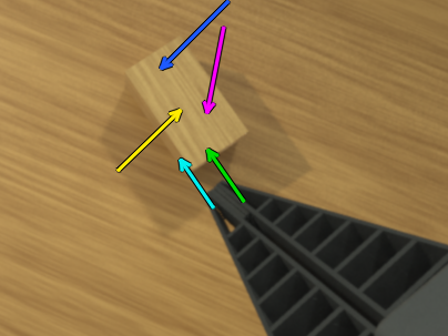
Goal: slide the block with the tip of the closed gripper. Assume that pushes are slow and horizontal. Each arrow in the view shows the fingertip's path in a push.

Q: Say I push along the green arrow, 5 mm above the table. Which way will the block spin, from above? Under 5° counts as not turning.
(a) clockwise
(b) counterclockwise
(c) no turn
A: c
